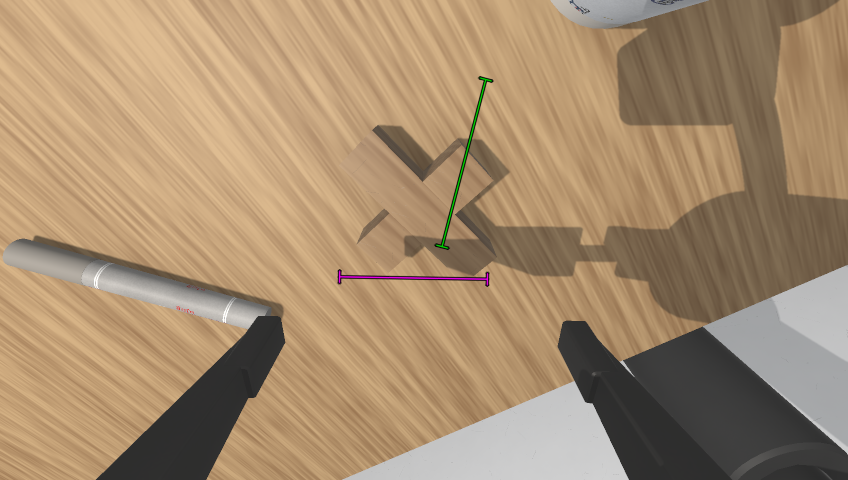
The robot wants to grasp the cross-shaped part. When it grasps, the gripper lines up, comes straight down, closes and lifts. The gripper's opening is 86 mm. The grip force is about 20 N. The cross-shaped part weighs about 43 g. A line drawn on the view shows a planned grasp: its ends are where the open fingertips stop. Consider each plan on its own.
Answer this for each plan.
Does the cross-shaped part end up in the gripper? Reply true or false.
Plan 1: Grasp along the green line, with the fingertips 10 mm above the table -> false
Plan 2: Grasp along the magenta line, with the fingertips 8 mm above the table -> false
